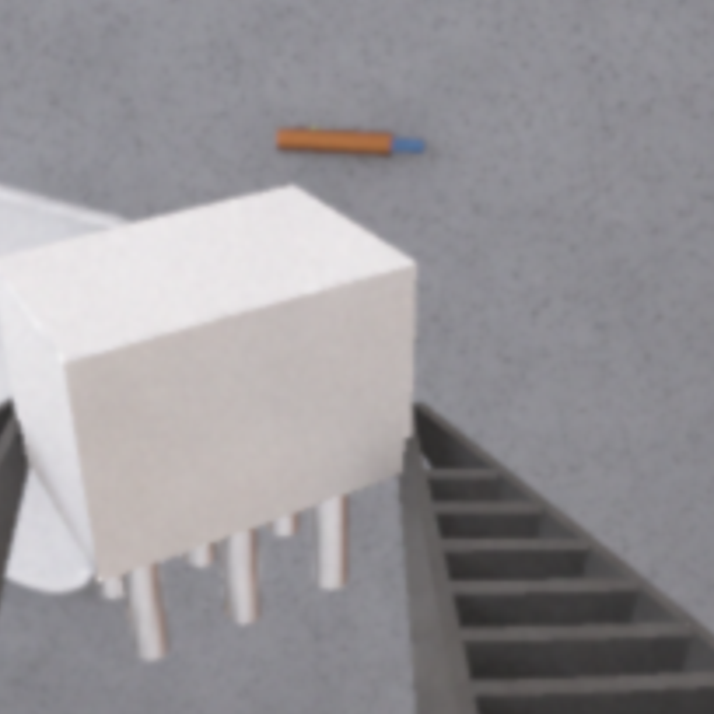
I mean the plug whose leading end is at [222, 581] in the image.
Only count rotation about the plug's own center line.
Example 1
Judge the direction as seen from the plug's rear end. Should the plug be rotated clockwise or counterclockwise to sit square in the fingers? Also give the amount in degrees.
clockwise, 29°
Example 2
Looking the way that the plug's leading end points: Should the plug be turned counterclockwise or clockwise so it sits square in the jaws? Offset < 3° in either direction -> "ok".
clockwise
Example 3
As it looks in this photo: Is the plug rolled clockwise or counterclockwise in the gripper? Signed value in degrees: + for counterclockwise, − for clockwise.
29
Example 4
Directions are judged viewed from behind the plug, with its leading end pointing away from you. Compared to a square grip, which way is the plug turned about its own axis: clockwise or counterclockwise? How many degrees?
counterclockwise, 29°
